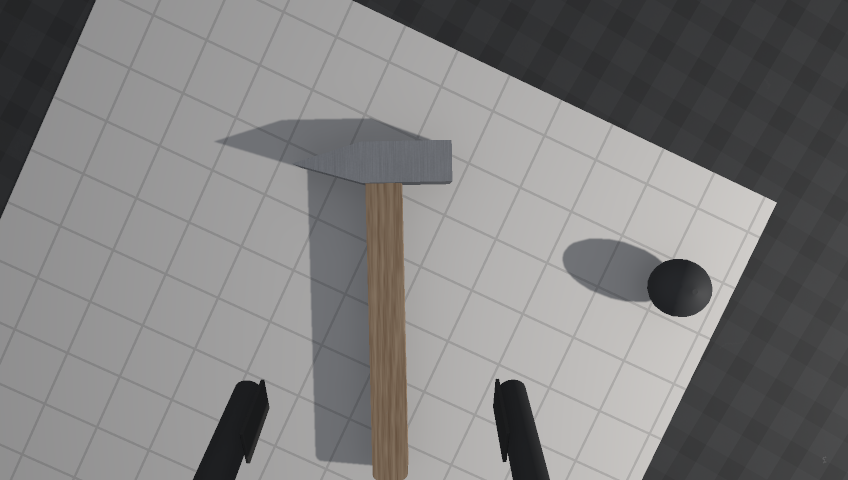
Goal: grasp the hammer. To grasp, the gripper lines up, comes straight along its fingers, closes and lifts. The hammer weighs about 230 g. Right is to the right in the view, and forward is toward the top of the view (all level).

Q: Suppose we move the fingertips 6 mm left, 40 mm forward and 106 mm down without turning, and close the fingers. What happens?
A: It's held firmly, and lifts cleanly.

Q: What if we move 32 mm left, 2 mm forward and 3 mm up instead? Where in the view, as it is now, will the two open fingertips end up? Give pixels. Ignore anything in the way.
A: (159, 390) and (391, 389)

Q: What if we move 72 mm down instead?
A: (315, 339) and (470, 338)

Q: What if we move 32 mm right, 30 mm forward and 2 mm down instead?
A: (371, 297) and (595, 296)
